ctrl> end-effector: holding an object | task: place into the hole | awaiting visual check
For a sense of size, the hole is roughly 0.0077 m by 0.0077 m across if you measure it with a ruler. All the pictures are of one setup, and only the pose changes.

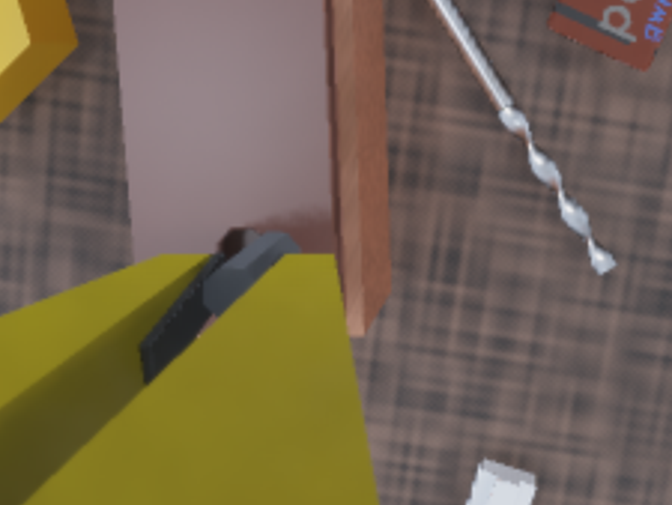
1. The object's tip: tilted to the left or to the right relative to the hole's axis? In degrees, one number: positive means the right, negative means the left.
-1
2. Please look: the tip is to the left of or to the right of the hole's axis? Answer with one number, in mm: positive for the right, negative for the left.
5.9
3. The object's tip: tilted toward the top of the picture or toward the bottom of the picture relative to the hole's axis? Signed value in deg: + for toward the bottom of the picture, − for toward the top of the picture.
-1
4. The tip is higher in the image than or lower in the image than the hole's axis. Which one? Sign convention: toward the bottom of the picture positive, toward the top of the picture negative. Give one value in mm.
-0.4
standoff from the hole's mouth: 2.9 mm

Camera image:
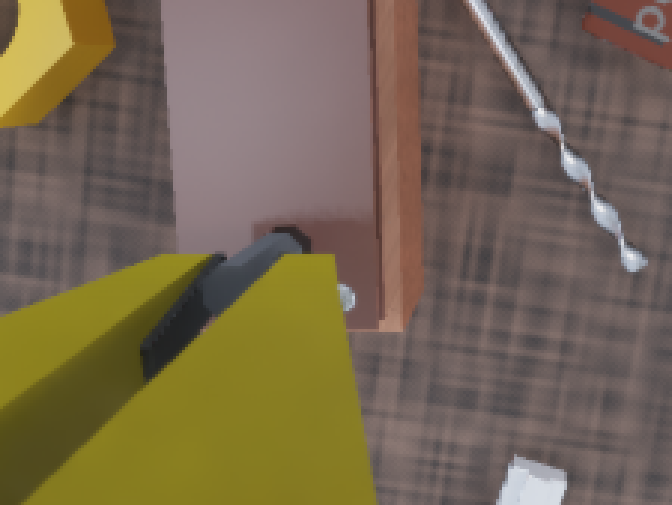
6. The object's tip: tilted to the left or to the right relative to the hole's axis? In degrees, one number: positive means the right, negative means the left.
0
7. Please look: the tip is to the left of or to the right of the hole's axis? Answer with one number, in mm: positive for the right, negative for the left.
0.0
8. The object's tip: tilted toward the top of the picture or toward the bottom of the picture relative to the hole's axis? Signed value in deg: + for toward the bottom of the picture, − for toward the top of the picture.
0
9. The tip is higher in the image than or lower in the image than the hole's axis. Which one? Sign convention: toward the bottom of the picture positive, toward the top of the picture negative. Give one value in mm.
0.0
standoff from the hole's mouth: 5.3 mm

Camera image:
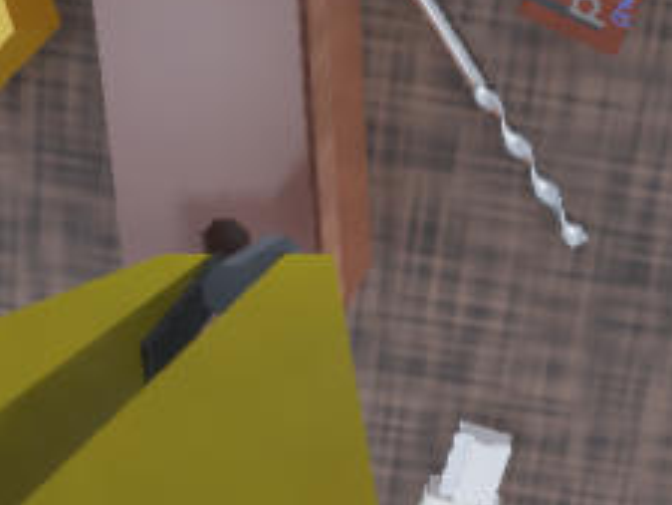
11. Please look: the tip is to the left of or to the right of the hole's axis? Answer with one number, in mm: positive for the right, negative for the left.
11.1
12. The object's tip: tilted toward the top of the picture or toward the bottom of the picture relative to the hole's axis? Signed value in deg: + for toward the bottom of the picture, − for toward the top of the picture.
6
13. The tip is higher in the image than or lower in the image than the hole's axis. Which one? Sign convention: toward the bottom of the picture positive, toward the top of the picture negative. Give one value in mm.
-0.5
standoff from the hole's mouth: 11.5 mm

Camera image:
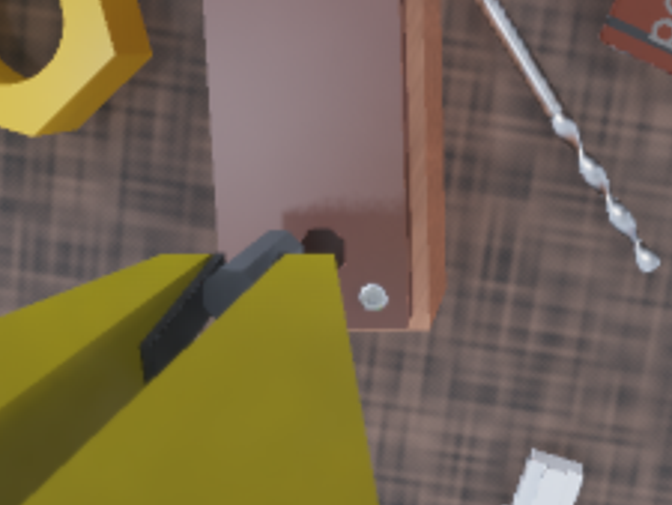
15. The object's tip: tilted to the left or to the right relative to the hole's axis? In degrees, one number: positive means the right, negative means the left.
0
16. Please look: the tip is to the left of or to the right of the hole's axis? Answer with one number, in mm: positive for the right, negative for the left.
-3.6
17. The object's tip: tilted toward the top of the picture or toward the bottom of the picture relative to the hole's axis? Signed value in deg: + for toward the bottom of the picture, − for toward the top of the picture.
-2
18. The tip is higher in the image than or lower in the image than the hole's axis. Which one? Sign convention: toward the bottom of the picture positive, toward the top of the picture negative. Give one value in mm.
-2.4
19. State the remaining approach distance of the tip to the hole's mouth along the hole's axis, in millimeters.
Unclear when looking along the axis: roughly 1 to 21 mm. A look from the side would settle it.

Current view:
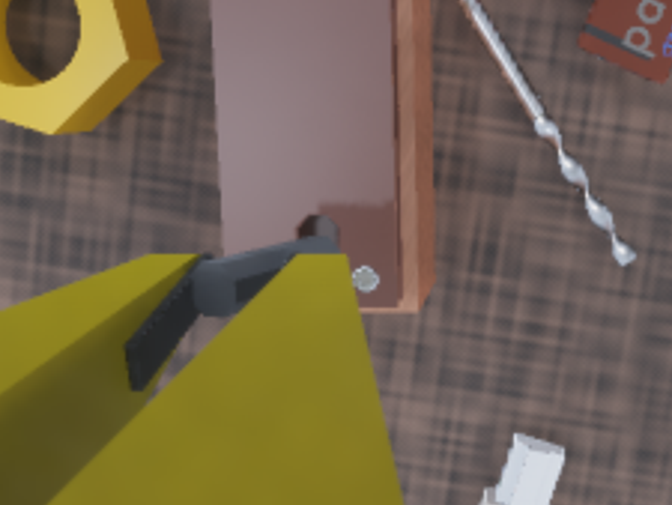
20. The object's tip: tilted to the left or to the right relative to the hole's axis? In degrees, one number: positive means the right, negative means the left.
20
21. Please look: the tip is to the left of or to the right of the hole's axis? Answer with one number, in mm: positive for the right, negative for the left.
6.6
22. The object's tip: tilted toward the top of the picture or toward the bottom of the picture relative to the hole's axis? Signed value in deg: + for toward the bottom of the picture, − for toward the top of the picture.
0
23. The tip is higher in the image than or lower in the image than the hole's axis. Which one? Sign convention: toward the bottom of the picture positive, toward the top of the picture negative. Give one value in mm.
-0.5
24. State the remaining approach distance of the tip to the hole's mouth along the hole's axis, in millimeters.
Unclear when looking along the axis: roughly 16 to 38 mm. A look from the side would settle it.
